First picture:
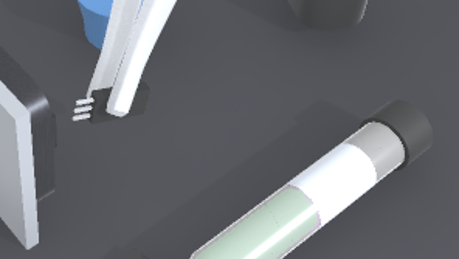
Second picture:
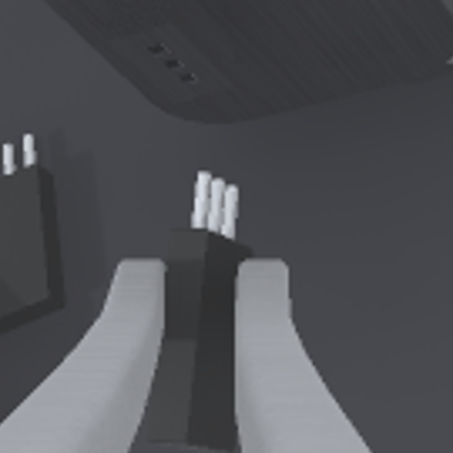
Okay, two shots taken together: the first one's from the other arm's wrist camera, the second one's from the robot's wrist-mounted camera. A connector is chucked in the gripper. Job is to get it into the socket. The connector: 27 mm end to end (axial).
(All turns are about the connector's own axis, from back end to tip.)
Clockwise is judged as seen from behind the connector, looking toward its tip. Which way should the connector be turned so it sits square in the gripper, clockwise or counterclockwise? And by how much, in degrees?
clockwise, 24 degrees

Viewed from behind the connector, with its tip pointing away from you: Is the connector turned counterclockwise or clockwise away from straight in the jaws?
counterclockwise

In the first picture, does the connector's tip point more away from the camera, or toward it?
toward

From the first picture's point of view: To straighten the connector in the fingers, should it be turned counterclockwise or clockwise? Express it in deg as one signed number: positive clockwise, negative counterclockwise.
-24

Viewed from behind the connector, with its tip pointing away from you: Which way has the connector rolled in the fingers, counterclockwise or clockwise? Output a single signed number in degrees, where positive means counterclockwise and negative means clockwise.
+24
